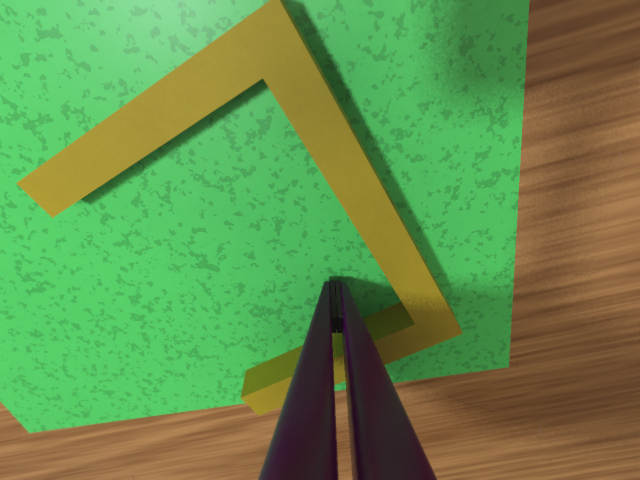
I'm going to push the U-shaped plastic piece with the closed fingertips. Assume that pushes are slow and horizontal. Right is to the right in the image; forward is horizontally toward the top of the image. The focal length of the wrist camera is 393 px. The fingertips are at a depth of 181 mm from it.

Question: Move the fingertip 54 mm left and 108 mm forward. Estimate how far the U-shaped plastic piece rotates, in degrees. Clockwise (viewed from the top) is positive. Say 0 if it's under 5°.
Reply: 0

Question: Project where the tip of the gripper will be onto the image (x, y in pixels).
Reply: (172, 16)

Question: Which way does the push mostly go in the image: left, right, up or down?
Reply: up

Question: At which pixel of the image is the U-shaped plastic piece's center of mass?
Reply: (300, 237)

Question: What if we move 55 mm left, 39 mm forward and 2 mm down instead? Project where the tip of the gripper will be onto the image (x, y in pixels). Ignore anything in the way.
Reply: (204, 209)

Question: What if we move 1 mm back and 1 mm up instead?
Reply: (334, 290)
